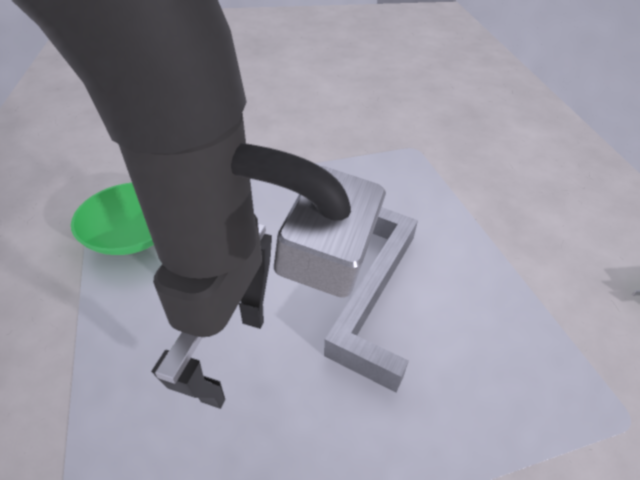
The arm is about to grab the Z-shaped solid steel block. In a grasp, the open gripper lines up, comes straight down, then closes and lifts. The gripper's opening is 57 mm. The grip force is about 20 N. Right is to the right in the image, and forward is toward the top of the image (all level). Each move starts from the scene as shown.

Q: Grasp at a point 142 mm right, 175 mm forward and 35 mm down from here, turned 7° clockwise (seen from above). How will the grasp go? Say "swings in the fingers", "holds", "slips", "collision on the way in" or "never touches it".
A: collision on the way in

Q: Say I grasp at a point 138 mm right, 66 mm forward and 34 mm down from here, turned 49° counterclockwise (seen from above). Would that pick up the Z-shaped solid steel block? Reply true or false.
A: false

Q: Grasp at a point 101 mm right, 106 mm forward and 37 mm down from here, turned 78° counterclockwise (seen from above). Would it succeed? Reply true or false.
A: true

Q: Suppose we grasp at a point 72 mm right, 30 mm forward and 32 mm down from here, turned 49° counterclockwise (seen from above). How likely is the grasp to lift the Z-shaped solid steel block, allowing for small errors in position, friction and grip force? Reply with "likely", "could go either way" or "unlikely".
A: unlikely

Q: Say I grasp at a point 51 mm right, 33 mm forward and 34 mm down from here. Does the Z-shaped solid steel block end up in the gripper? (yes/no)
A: no

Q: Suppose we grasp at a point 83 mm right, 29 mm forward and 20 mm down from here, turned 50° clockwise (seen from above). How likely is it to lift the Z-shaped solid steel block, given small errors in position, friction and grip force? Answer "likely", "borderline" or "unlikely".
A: unlikely

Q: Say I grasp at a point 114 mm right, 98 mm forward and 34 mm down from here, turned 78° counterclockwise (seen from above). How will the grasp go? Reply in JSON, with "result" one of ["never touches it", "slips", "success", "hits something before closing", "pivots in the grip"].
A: {"result": "success"}

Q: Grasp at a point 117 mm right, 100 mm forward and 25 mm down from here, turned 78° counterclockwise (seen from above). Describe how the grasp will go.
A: It's held firmly, and lifts cleanly.

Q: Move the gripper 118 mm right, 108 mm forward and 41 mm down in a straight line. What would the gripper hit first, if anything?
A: The Z-shaped solid steel block

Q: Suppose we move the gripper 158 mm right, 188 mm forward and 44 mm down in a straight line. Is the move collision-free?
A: No
